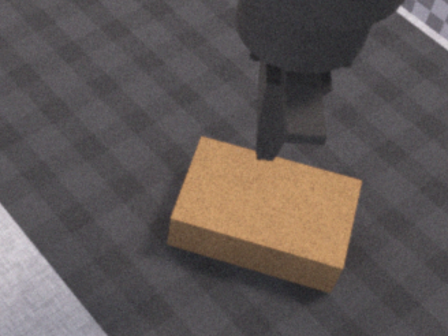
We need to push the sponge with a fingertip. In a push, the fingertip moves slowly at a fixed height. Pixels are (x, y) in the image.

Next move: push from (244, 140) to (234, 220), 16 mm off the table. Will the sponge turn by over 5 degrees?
Yes.
